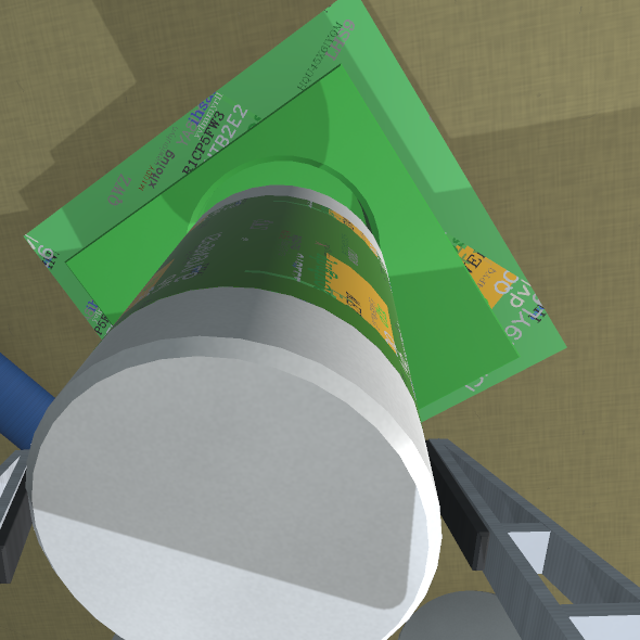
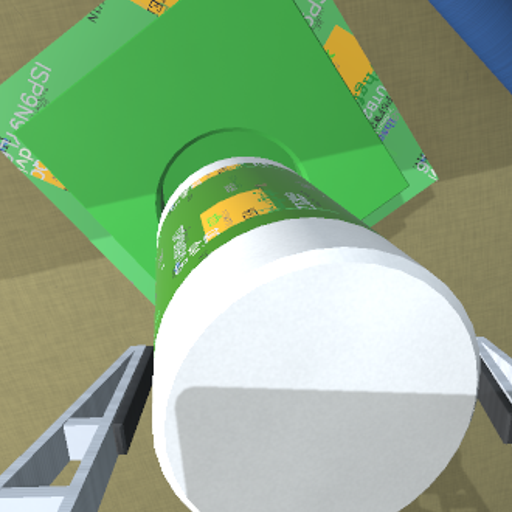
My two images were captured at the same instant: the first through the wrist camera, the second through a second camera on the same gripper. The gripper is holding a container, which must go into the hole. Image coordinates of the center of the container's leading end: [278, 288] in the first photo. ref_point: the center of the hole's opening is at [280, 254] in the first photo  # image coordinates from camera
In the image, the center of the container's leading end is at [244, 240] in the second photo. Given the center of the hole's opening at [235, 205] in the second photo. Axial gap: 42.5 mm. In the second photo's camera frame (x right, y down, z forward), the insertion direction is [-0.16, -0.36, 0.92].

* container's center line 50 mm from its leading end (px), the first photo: [259, 364]
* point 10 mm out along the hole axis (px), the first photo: [280, 261]
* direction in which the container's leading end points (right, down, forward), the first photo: [0.19, -0.38, 0.91]
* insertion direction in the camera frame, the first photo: [0.13, -0.31, 0.94]
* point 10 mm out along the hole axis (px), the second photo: [237, 213]
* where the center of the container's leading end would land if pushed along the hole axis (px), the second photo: [235, 204]
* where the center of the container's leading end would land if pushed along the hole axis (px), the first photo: [280, 256]
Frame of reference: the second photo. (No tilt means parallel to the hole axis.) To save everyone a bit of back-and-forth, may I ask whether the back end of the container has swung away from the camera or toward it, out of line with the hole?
Toward
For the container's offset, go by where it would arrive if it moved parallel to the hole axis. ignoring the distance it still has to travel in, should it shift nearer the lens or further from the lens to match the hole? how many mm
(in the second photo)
further from the lens, 1 mm
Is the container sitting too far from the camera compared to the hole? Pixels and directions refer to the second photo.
No
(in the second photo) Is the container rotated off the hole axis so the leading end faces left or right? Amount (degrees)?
left, 4°
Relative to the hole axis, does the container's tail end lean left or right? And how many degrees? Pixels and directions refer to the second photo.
right, 4°
